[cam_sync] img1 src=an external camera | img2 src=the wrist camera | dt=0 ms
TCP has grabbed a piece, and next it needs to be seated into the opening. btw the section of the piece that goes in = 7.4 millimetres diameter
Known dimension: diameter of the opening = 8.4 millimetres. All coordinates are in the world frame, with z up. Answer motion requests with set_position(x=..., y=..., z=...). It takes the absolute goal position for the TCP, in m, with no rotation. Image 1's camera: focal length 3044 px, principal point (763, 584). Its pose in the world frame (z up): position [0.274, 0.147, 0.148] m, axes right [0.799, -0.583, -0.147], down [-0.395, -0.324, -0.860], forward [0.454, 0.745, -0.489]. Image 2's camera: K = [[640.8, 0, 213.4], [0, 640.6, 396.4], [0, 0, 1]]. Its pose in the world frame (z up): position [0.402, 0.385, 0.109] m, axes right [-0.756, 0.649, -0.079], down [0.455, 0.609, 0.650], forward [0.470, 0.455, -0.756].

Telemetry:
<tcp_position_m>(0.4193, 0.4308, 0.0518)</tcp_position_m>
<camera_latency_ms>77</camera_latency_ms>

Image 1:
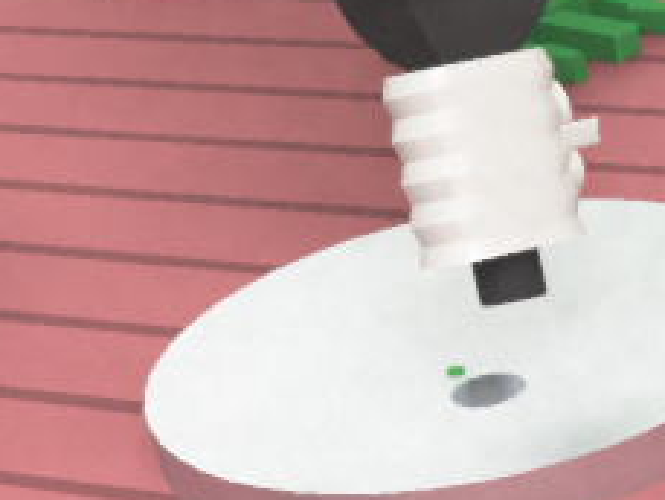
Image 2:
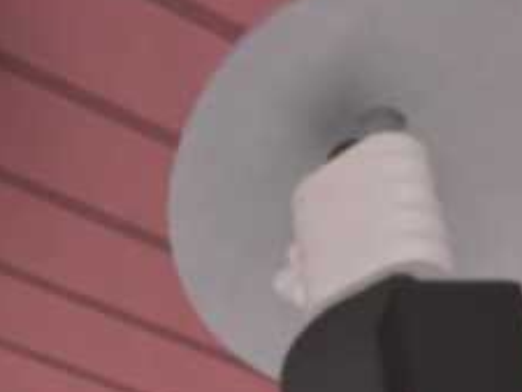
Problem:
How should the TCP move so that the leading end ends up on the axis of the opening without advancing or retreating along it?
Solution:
set_position(x=0.4154, y=0.4339, z=0.0518)
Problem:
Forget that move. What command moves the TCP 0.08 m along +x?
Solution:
set_position(x=0.4993, y=0.4308, z=0.0518)
